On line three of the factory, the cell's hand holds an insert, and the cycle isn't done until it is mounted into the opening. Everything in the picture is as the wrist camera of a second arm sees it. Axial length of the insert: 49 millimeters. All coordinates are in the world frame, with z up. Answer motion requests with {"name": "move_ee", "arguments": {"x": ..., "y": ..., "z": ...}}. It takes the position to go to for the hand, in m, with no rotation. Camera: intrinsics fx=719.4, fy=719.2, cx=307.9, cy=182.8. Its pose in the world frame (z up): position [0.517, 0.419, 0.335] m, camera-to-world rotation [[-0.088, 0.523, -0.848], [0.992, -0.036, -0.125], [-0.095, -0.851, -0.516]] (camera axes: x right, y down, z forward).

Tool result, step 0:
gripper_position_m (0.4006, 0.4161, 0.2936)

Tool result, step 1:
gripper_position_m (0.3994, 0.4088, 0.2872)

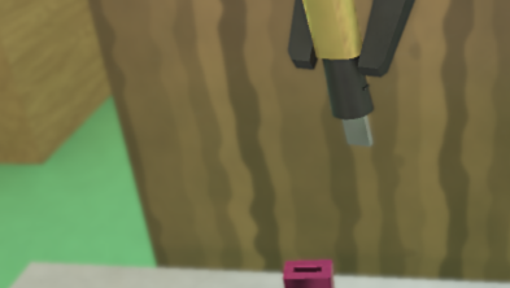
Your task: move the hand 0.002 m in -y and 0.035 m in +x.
{"name": "move_ee", "arguments": {"x": 0.4344, "y": 0.4068, "z": 0.2872}}
